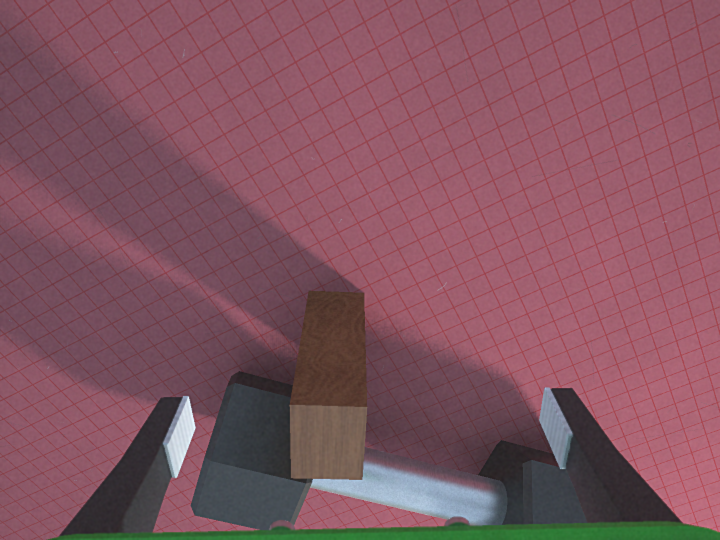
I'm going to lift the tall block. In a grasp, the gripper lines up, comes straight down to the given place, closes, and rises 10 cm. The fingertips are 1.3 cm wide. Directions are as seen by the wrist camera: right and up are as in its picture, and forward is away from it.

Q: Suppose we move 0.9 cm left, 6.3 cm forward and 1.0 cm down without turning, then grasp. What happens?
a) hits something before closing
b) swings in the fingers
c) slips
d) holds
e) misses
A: d

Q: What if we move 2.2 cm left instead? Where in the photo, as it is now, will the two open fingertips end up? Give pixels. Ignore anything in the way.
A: (118, 411) and (466, 403)

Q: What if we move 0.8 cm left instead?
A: (164, 411) and (513, 403)

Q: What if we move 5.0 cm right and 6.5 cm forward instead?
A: (358, 370) and (606, 364)

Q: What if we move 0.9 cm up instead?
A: (192, 381) and (541, 373)
